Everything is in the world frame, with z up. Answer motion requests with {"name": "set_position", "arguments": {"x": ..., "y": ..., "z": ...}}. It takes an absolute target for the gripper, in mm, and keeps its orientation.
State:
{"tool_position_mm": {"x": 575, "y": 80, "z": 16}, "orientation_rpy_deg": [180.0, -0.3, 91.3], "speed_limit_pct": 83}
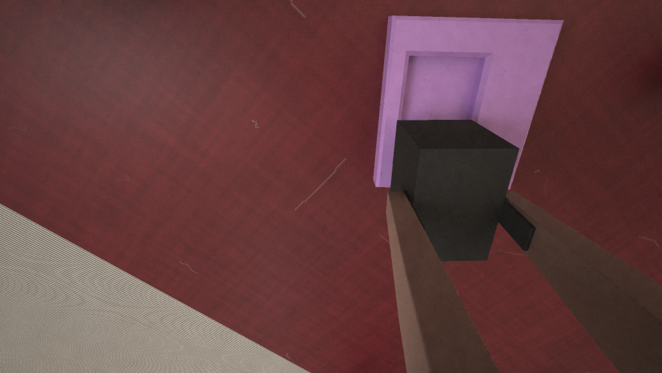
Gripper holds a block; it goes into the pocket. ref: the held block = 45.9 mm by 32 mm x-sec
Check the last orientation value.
[180.0, -0.3, 91.3]
